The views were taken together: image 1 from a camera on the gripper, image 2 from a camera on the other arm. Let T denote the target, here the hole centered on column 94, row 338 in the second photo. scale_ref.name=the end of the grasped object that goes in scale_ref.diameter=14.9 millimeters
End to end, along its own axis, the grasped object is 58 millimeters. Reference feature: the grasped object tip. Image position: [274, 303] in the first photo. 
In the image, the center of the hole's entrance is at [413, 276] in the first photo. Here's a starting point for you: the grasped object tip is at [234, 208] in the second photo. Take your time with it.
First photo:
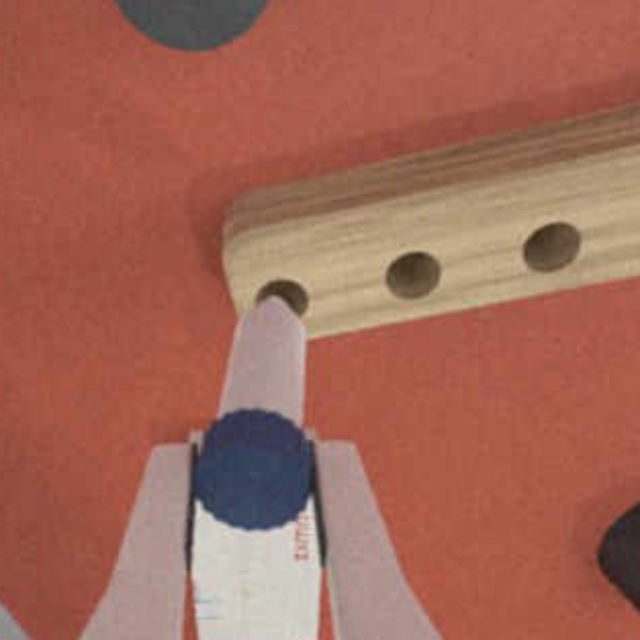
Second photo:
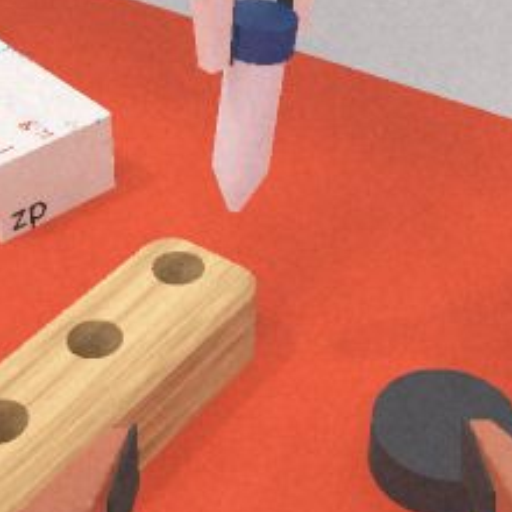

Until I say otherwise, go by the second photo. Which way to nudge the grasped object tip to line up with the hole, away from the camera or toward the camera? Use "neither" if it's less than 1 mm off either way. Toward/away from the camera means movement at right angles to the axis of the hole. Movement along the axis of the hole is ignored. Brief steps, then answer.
The second photo: tip at [234, 208], hole at [94, 338]
The first photo: tip at [274, 303], hole at [413, 276]
Let g be the gap along the axis, d the offset away from the second photo's camera, and s the offset to the right in the second photo
s ≈ 38.8 mm
In the second photo it looks 31.0 mm out along the axis: 0.73 g + 0.68 d - 0.05 s = 31.0
In the first photo it looks -30.5 mm across the axis (right is positive): -0.89 d - 0.45 s = -30.5
Solving: g = 31.5 mm, d = 14.7 mm
=> Toward

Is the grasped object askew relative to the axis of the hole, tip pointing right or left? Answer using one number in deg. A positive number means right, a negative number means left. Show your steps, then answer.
Tip at [234, 208]
50 mm back along its center line: [257, 43]
If it were straight, that would be at [235, 46]
The difference has a component of 22.5 px right
At about 4.05 px/mm, that's 22.5 / 4.05 = 5.6 mm
Its tail end leans asin(5.6 / 50) = 6° that way, so its tip points left
=> -6

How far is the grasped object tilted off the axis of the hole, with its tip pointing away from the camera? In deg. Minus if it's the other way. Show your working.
Tip at [234, 208]
50 mm back along its center line: [257, 43]
If it were straight, that would be at [235, 46]
The difference has a component of 3.6 px away from the camera
At about 2.04 px/mm, that's 3.6 / 2.04 = 1.8 mm
Its tail end leans asin(1.8 / 50) = 2° that way, so its tip points toward the camera
=> -2

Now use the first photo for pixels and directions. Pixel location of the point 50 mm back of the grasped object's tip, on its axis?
[255, 455]

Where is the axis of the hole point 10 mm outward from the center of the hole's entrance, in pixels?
[421, 295]

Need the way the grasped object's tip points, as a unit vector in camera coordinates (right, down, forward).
[0.11, -0.52, 0.85]

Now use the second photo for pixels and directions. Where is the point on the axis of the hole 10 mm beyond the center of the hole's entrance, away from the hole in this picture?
[92, 311]

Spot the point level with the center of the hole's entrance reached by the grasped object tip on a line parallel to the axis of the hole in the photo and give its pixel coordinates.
[233, 296]

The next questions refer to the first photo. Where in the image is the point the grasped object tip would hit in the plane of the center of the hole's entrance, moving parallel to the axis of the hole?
[269, 238]
